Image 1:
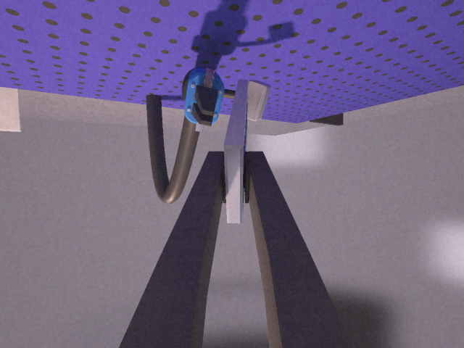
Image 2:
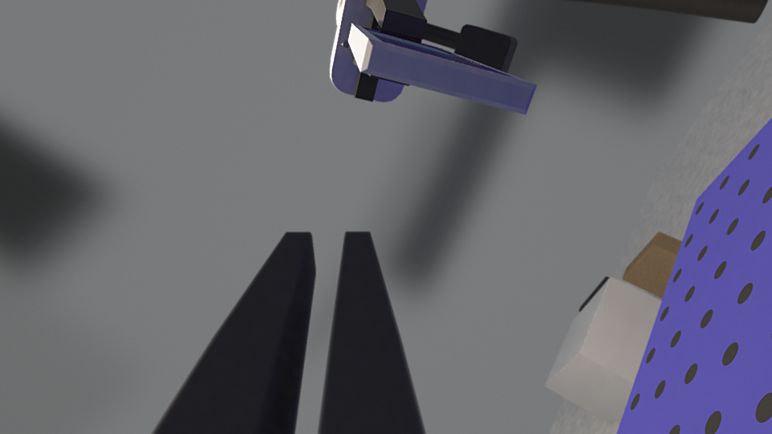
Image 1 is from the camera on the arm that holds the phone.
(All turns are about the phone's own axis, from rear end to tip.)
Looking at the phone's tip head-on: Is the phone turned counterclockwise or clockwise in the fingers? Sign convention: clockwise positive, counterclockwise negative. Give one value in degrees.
+1

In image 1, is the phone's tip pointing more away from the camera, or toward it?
away

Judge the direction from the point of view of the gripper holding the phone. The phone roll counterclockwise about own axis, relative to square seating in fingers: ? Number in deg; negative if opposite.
+1
